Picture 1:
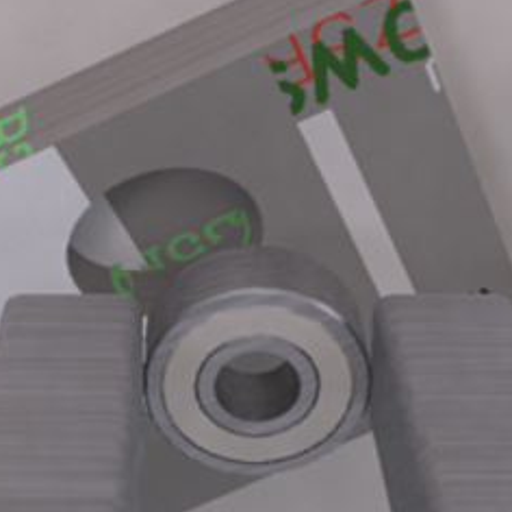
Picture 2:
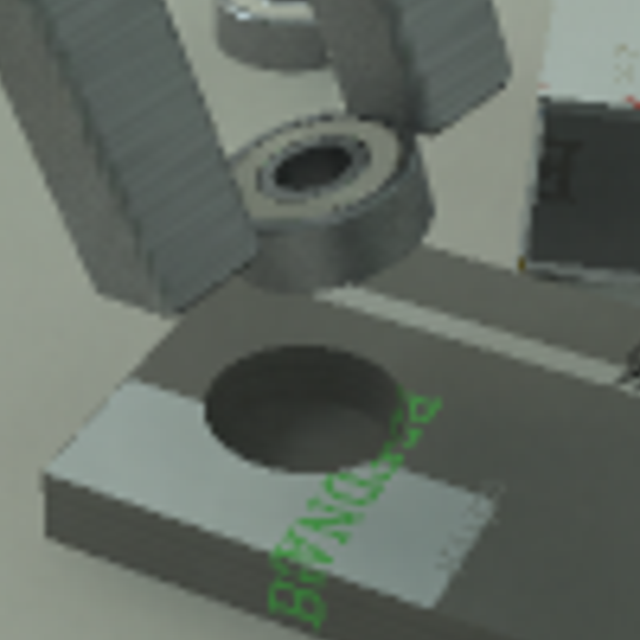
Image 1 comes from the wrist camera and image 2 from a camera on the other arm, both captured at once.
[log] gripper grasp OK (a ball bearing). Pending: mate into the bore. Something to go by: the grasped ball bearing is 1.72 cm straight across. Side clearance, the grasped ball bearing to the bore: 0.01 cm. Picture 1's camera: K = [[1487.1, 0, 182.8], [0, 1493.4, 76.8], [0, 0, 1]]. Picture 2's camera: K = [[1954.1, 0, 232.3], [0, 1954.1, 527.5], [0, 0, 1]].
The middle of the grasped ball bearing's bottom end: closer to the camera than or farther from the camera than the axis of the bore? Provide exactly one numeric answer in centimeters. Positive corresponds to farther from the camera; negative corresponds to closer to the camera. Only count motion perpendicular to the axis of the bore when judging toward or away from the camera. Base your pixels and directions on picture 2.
0.49
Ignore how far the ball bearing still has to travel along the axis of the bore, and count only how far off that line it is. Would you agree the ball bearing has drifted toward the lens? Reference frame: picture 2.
No
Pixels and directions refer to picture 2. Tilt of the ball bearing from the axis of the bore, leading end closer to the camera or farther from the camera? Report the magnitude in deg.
0°
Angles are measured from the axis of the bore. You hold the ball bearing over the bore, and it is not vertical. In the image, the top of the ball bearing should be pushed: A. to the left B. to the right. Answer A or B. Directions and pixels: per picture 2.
B
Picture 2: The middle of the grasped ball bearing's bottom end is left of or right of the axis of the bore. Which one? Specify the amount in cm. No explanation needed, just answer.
Right, 0.12 cm
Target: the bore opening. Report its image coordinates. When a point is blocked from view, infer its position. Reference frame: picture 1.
x=165, y=245
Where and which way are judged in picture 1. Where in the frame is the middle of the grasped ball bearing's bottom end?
x=254, y=339
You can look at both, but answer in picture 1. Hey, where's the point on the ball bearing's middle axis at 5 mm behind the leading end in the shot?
x=256, y=378
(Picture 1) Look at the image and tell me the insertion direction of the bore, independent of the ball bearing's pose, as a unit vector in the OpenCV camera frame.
[-0.20, -0.59, 0.78]
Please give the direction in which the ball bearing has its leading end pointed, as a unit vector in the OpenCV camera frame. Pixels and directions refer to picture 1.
[0.00, -0.43, 0.90]
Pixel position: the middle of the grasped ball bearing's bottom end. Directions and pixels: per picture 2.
x=330, y=230
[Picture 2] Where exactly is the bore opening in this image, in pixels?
x=306, y=407
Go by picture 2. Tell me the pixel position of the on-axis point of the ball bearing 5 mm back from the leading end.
x=315, y=178
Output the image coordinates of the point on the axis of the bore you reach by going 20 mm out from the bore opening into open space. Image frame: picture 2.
x=316, y=205
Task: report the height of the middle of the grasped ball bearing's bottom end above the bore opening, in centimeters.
1.46 cm
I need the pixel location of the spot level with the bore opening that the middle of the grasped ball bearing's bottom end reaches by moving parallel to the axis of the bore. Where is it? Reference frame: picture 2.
x=322, y=372
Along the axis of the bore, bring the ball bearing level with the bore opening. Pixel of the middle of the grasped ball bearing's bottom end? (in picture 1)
x=214, y=215
